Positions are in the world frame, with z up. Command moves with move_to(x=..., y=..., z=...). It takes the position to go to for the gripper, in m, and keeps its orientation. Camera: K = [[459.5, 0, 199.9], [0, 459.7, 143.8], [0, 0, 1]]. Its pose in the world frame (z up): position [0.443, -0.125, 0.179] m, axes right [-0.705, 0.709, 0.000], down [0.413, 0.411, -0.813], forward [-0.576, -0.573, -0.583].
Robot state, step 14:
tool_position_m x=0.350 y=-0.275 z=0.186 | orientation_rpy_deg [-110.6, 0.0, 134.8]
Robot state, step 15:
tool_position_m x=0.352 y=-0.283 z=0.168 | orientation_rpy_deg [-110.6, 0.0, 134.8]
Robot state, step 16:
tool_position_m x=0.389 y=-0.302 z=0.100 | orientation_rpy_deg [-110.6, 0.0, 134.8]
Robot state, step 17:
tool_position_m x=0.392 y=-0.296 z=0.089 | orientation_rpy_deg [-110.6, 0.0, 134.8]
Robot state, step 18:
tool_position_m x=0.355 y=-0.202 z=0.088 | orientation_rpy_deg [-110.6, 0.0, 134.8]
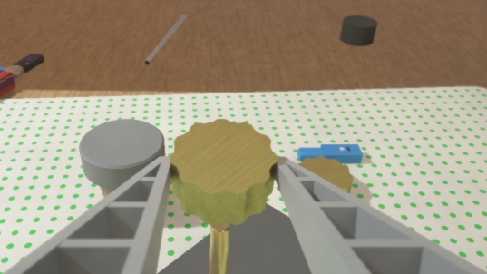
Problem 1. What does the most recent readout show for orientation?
[-110.6, 0.0, 134.8]
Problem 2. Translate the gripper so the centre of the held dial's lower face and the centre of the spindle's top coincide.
move_to(x=0.352, y=-0.205, z=0.066)
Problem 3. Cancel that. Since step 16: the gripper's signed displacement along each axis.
x=-0.034 y=0.100 z=-0.012
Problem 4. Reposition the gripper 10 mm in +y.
move_to(x=0.355, y=-0.192, z=0.088)
